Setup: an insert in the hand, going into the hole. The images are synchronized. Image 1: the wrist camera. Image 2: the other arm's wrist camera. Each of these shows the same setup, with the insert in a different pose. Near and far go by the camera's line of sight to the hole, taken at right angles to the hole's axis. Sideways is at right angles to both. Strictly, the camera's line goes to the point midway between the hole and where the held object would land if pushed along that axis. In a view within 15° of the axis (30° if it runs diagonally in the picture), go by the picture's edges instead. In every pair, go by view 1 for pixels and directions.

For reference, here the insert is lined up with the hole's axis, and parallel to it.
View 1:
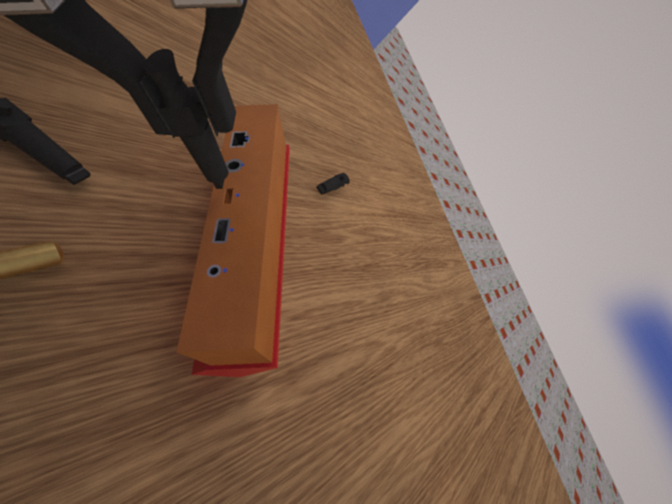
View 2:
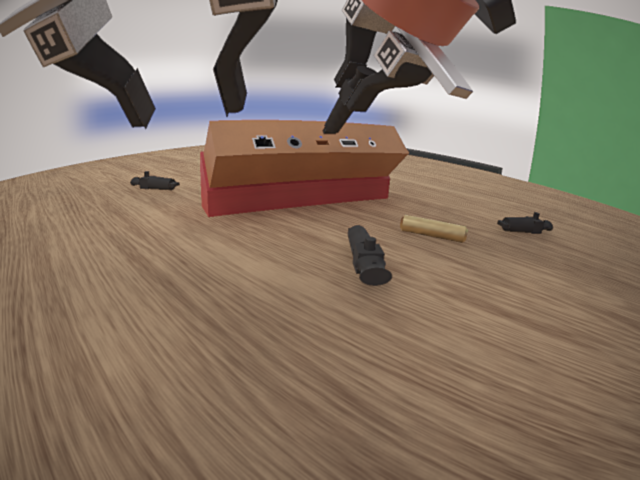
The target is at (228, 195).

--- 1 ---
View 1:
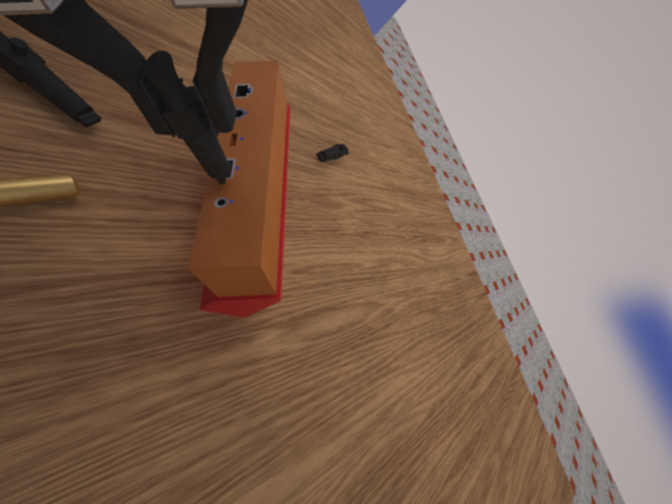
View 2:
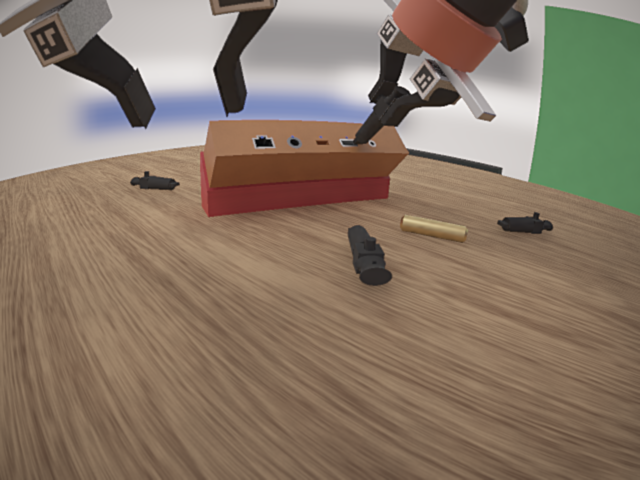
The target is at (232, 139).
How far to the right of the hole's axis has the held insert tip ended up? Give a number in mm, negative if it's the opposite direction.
-12.6

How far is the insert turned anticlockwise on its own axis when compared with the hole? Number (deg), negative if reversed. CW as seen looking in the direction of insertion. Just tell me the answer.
7

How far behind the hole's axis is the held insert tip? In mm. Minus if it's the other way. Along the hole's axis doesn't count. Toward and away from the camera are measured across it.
-26.0

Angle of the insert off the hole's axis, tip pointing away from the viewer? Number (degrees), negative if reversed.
5

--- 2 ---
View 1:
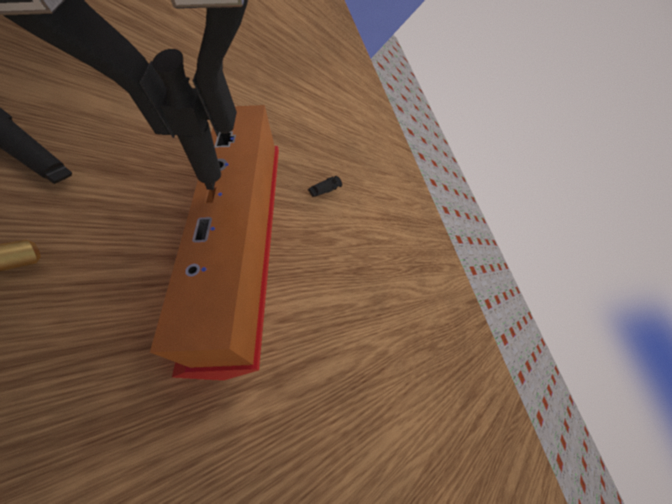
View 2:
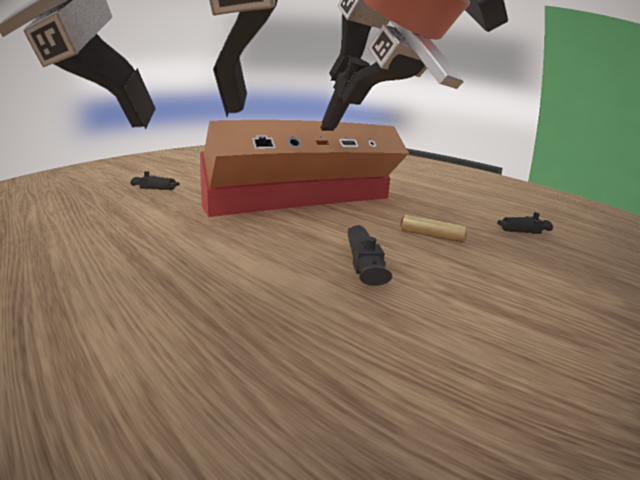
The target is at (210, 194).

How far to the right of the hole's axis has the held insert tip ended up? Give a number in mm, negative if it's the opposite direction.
3.4

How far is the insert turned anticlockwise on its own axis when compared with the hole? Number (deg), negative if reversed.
0

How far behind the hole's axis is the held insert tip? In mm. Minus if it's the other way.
-2.6
